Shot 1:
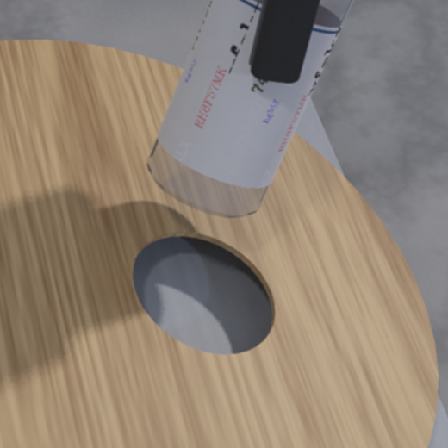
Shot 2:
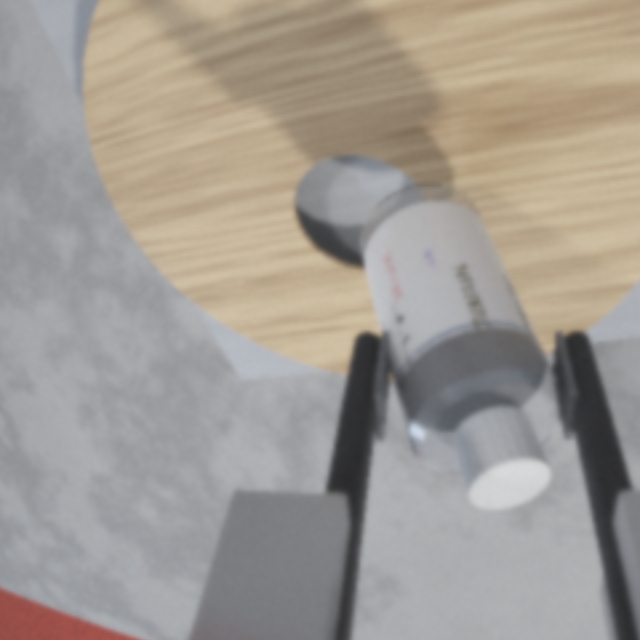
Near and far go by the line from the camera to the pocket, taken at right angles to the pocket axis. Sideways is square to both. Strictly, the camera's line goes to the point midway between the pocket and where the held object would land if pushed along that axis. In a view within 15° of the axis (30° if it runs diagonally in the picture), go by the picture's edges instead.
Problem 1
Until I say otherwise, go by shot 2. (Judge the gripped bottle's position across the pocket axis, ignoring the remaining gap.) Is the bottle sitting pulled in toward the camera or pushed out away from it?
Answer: Pulled in toward the camera, 12.5 mm.
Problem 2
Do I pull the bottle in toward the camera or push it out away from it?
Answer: Push it out away from the camera, 12.5 mm.
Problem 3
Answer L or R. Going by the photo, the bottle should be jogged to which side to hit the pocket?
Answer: L
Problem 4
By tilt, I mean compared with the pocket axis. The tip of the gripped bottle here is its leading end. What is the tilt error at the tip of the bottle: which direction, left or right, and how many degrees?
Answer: Left, 20.4°
